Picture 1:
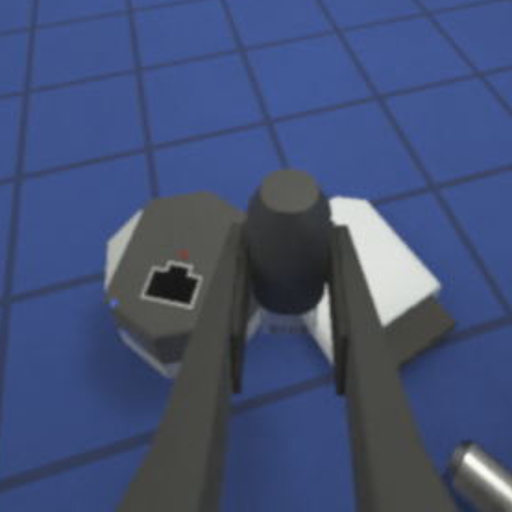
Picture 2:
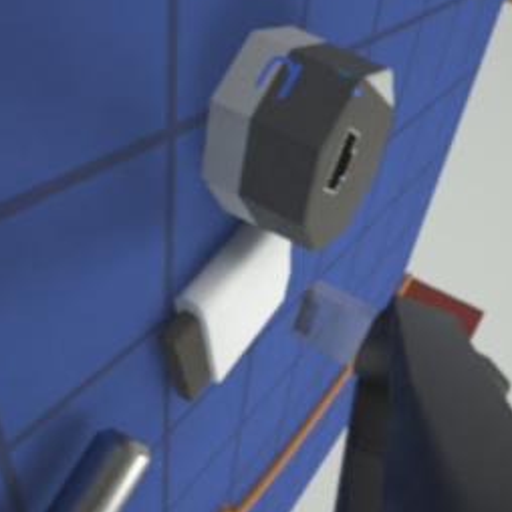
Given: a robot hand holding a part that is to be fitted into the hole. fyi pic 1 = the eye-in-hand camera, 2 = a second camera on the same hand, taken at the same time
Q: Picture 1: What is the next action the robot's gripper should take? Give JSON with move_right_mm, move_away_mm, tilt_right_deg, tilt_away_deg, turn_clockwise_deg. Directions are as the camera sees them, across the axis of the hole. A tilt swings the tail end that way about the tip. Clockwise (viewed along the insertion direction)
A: {"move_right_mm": -24.8, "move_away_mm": 16.7, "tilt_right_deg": -1, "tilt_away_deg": -2, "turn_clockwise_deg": 11}
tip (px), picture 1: (288, 319)
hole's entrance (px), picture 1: (172, 287)
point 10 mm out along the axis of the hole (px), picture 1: (165, 265)
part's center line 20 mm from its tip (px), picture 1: (289, 269)
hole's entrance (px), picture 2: (341, 161)
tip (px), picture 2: (302, 307)
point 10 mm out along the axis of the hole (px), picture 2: (385, 182)
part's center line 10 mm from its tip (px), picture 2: (345, 328)
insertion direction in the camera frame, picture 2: [-0.88, -0.45, 0.13]
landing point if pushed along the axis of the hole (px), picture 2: (280, 296)
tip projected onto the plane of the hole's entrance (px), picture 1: (289, 330)
